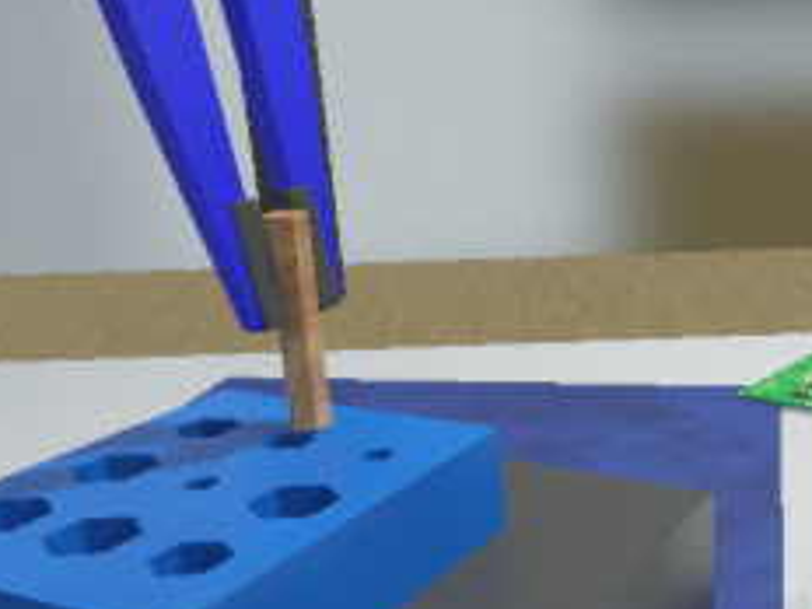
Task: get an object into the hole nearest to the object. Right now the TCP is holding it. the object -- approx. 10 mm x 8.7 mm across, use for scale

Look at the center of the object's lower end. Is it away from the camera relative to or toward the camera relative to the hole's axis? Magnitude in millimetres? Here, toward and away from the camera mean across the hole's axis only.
Unclear from this view: somewhere between 2.0 mm toward and 9.0 mm away. A closer look or another angle would help.
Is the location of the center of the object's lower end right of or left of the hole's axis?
Right
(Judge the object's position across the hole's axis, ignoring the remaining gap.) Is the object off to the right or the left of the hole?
It's off to the right.
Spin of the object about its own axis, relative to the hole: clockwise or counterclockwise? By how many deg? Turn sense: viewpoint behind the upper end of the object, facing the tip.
Hard to tell from this view: probably between 32° clockwise and 6° counterclockwise. A closer look or another angle would help.
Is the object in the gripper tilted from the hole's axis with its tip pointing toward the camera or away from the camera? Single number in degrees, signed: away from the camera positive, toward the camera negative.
0
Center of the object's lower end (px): (311, 424)
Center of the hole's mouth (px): (289, 440)
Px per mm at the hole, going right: 4.4
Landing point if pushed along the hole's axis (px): (312, 429)
